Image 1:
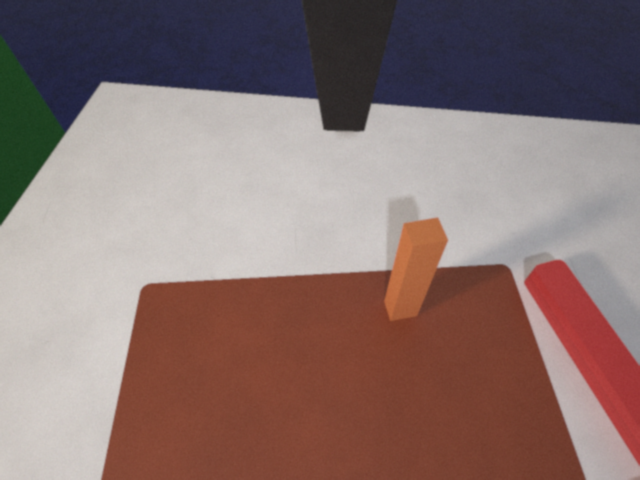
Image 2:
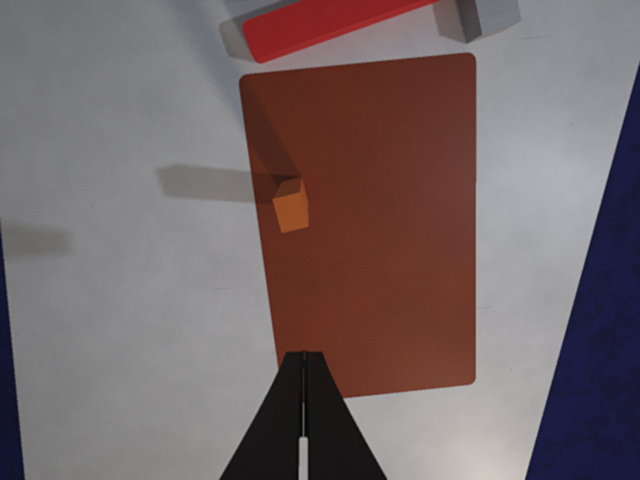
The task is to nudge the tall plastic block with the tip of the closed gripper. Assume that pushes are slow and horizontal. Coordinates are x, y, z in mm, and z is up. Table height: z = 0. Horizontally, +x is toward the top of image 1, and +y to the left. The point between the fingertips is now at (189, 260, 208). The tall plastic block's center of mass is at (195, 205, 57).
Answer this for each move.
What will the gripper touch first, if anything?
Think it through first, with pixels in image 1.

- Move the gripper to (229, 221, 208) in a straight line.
Path of the gripper's tip: (344, 121) to (418, 66)
Height above the table: 208 mm to 208 mm
Nothing is in the way.
Answer: Nothing
